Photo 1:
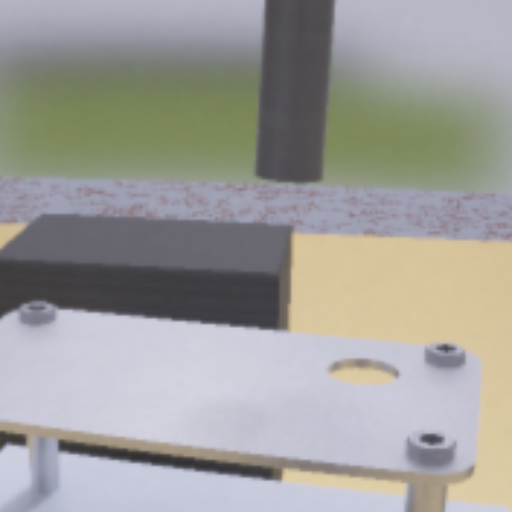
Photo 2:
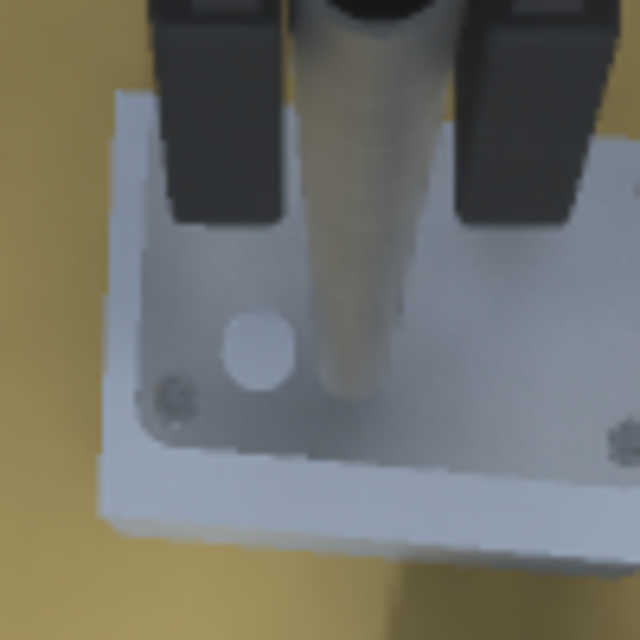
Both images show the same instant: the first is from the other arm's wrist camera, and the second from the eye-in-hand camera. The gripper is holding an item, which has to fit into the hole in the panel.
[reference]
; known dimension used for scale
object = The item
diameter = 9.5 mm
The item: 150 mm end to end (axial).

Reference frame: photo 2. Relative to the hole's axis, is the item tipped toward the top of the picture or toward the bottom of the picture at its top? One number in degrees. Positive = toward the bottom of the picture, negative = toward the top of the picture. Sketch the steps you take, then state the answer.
Leading end at (353, 357)
50 mm back along its center line: (357, 287)
If it were straight, that would be at (371, 272)
The difference has a component of 14.4 px toward the bottom of the picture
At about 11.35 px/mm, that's 14.4 / 11.35 = 1.3 mm
Its top leans asin(1.3 / 50) = 1° that way, so its leading end points toward the top of the picture
=> 1
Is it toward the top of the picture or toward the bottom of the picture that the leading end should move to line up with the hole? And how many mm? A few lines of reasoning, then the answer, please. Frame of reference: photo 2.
Leading end at (353, 357), hole at (258, 350)
Gap along the axis ≈ 26.3 mm
Pushed straight in, it lands at (346, 389)
Its miss has a component of 38.6 px toward the bottom of the picture
Scale that way ≈ 8.01 px/mm
Offset = 38.6 / 8.01 = 4.8 mm
=> Up, 4.8 mm
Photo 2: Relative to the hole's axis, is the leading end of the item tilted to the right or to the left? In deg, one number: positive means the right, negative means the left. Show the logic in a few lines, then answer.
Leading end at (353, 357)
50 mm back along its center line: (357, 287)
If it were straight, that would be at (371, 272)
The difference has a component of 14.0 px to the left
At about 10.11 px/mm, that's 14.0 / 10.11 = 1.4 mm
Its top leans asin(1.4 / 50) = 2° that way, so its leading end points to the right
=> 2
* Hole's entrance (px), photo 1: (363, 371)
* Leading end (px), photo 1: (288, 176)
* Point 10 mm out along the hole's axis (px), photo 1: (367, 304)
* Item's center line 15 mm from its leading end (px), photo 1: (295, 68)
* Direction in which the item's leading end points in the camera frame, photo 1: [-0.06, 0.95, 0.29]
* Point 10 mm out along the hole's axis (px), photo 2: (258, 337)
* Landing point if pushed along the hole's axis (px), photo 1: (282, 353)
